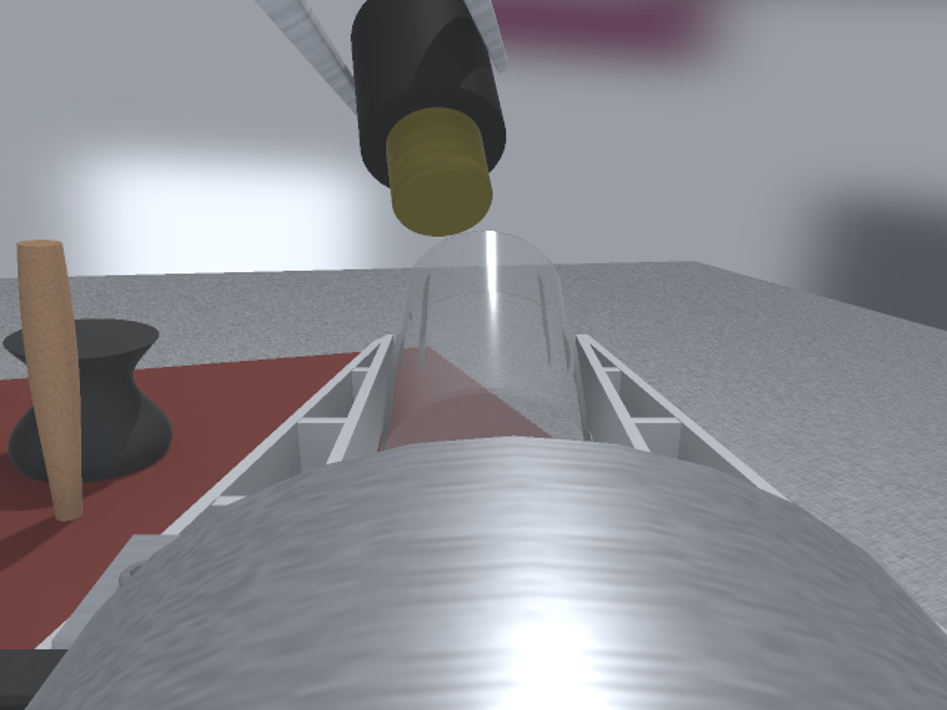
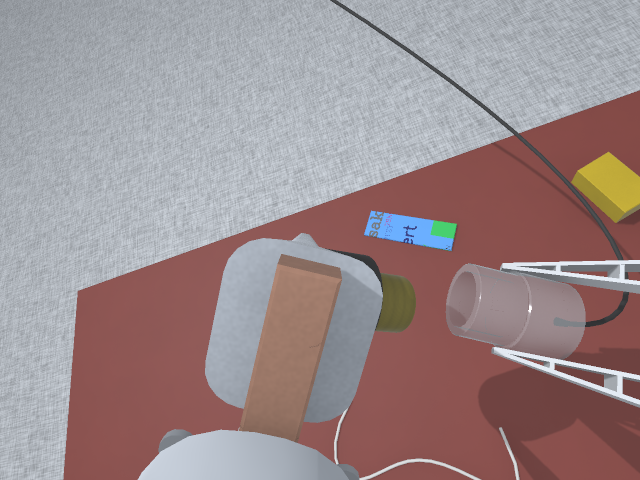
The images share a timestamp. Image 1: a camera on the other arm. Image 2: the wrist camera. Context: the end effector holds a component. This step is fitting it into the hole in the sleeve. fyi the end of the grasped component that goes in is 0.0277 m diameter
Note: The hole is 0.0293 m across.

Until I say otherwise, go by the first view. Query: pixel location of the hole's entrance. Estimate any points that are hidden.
[483, 295]
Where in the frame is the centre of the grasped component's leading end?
[443, 205]
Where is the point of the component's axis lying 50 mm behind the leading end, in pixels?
[424, 82]
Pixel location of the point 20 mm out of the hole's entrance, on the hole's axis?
[482, 248]
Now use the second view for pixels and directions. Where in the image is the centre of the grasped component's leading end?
[399, 304]
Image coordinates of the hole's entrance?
[461, 298]
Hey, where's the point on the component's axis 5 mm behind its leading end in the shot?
[390, 303]
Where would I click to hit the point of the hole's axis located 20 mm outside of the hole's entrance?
[424, 290]
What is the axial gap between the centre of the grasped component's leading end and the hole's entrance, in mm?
33.1 mm
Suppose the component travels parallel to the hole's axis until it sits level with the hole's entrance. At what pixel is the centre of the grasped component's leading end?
[463, 319]
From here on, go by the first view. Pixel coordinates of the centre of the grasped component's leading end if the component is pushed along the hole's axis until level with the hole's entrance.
[439, 278]
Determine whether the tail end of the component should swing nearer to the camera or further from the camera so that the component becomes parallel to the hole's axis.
Further
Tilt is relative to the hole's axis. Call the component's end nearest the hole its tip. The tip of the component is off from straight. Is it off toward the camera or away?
away
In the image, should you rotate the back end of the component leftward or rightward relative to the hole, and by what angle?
Rightward, 8°
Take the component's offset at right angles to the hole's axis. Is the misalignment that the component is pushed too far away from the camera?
No
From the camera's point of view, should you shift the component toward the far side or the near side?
The far side
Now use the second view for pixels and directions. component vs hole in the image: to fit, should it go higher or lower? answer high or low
high
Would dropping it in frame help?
No
